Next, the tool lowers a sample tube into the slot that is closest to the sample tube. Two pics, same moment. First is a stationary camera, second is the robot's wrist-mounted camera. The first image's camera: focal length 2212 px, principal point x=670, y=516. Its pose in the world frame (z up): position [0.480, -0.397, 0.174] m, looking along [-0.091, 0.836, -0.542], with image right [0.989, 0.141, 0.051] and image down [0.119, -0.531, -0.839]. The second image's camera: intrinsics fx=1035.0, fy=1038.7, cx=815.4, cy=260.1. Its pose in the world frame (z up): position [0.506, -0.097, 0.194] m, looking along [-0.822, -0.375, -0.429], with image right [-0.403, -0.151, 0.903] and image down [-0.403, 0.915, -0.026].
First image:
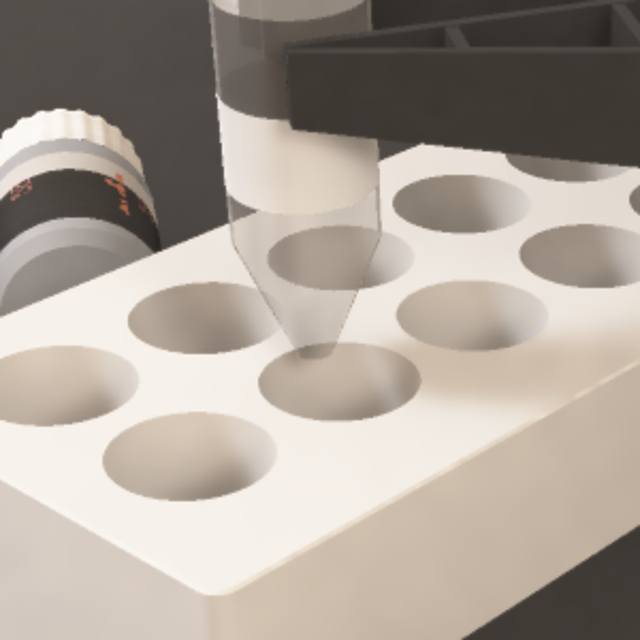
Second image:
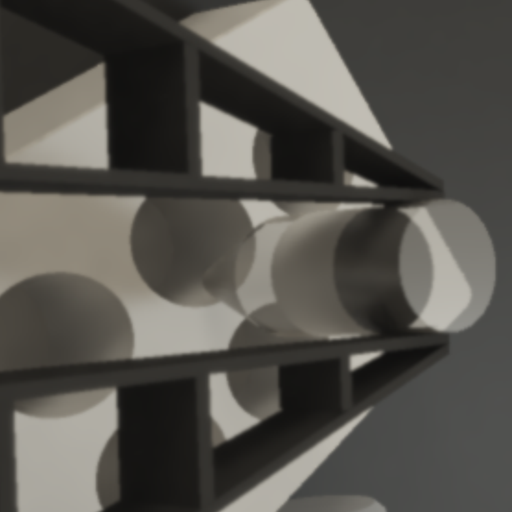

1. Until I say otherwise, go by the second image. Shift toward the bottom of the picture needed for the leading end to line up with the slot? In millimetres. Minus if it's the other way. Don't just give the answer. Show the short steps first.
Leading end at x=216, y=281, slot at x=196, y=242
Gap along the axis ≈ 1.3 mm
Pushed straight in, it lands at x=211, y=281
Its miss has a component of 39.4 px toward the bottom of the picture
Scale that way ≈ 6.03 px/mm
Offset = 39.4 / 6.03 = 6.5 mm
Final answer: -6.5
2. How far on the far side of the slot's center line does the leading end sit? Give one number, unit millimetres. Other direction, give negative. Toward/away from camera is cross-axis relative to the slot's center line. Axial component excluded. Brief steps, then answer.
The second image: leading end at x=216, y=281, slot at x=196, y=242
The first image: leading end at x=314, y=350, slot at x=339, y=380
Let g be the gap along the axis, d the offset away from the second image's camera, and s the offset downward in the second image
s ≈ 6.5 mm
In the second image it looks 2.3 mm out along the axis: 0.56 g + 0.83 d - 0.02 s = 2.3
In the first image it looks 4.1 mm out along the axis: 0.87 g - 0.08 d + 0.48 s = 4.1
Solving: g = 1.3 mm, d = 2.0 mm
Final answer: 2.0
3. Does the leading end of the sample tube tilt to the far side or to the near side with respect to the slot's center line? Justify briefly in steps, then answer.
If it were straight, the sample tube would be seen about 34° from end-on
It's seen about 36° from end-on
Its back end leans 36 - 34 = 2° to the far side, so its leading end points to the near side
Final answer: near side
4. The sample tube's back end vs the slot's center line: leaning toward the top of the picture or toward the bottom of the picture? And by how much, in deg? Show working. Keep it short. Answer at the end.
Leading end at x=216, y=281
50 mm back along its center line: x=446, y=265
If it were straight, that would be at x=439, y=275
The difference has a component of 8.7 px toward the top of the picture
At about 6.83 px/mm, that's 8.7 / 6.83 = 1.3 mm
Its back end leans asin(1.3 / 50) = 1° that way, so its leading end points toward the bottom of the picture
Final answer: up, 1 degree
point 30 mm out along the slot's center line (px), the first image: x=332, y=172
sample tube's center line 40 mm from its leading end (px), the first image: x=295, y=72
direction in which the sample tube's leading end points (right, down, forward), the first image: [-0.03, 0.82, 0.57]
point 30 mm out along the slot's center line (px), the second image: x=323, y=235
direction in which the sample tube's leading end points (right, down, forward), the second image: [-0.91, 0.05, 0.40]
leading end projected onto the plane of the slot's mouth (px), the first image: x=315, y=359
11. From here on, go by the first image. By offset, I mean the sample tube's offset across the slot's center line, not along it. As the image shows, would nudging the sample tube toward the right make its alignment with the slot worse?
No
